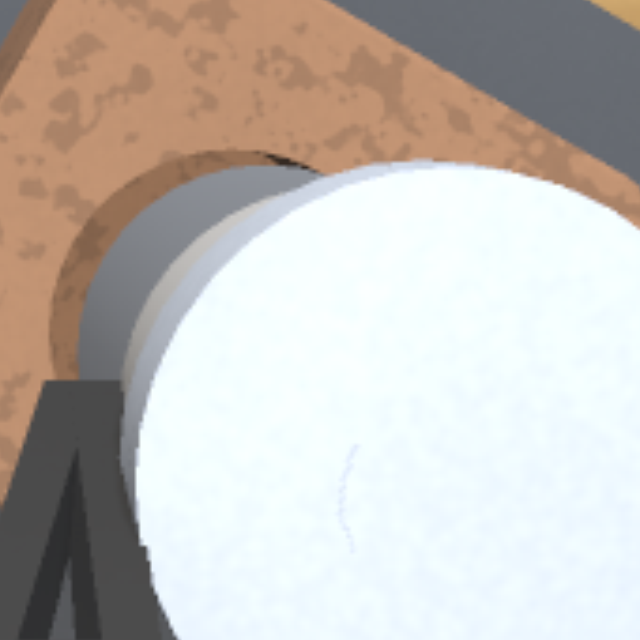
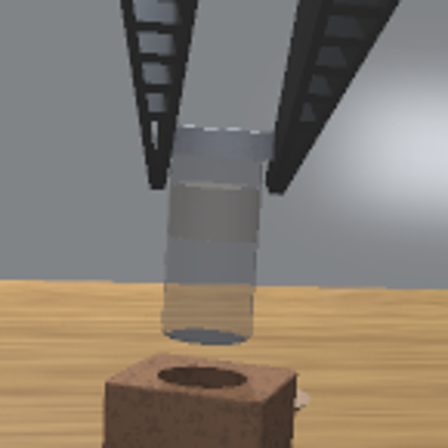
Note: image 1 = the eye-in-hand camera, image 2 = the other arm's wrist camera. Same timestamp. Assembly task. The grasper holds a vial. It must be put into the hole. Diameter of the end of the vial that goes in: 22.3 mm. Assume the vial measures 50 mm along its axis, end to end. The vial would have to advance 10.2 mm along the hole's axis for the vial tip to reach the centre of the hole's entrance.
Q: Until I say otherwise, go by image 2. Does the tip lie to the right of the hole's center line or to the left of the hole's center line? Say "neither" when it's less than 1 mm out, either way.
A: neither
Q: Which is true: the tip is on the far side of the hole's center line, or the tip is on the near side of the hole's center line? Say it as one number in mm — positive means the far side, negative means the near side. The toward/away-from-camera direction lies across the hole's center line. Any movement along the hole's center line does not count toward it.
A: 0
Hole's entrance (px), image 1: (229, 330)
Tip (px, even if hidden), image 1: (259, 348)
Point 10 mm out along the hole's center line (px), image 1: (252, 347)
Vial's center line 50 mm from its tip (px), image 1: (445, 478)
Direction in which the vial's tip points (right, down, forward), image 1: [-0.02, -0.11, 0.99]
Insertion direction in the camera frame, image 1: [-0.01, -0.11, 0.99]
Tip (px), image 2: (206, 336)
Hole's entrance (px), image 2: (202, 376)
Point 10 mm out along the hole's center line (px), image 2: (204, 337)
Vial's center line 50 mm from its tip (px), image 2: (219, 130)
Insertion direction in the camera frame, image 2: [-0.06, 0.97, 0.22]
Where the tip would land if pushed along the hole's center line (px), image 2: (204, 376)
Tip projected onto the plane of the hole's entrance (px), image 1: (235, 330)
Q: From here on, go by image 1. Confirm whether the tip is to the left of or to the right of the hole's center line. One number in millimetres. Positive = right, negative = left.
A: 0
